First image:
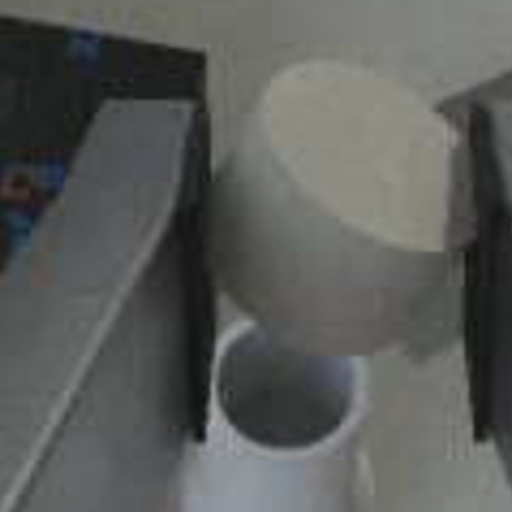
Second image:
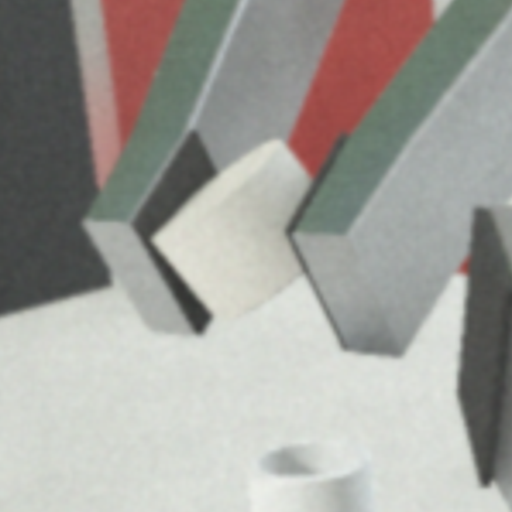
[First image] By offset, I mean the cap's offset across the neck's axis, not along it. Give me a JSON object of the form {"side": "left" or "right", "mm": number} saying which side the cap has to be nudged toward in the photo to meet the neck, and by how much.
{"side": "left", "mm": 1}

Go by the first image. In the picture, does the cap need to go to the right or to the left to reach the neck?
It needs to go to the left.

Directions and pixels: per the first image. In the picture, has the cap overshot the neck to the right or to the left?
It has overshot to the right.

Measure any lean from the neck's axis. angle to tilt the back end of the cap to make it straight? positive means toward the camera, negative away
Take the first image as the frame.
+20.8°

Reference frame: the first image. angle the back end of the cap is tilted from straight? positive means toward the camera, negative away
-20.8°

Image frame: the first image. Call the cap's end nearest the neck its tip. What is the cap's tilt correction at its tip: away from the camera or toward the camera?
The tip needs 20.8° away from the camera.

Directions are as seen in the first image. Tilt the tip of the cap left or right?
Right

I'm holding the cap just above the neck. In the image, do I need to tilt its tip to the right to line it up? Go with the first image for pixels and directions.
Yes
